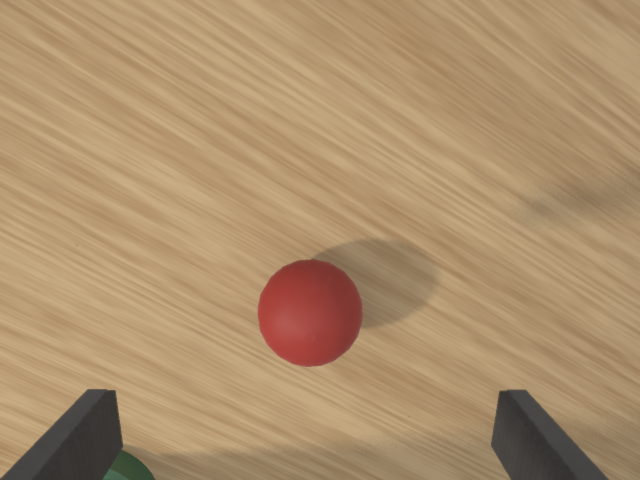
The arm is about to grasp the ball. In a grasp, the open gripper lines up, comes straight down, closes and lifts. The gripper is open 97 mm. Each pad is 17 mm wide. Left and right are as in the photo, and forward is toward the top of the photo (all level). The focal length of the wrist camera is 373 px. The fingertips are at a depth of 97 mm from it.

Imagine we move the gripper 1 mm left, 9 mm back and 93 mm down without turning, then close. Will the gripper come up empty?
Yes

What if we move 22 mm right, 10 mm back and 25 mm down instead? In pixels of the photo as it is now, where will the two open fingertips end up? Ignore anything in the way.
(229, 389) and (520, 389)

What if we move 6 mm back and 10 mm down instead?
(141, 410) and (475, 410)

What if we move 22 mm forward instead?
(108, 340) and (504, 341)

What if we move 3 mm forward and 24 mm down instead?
(157, 356) and (459, 358)

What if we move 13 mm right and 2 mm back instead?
(172, 423) and (542, 423)

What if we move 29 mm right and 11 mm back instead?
(234, 450) and (594, 449)
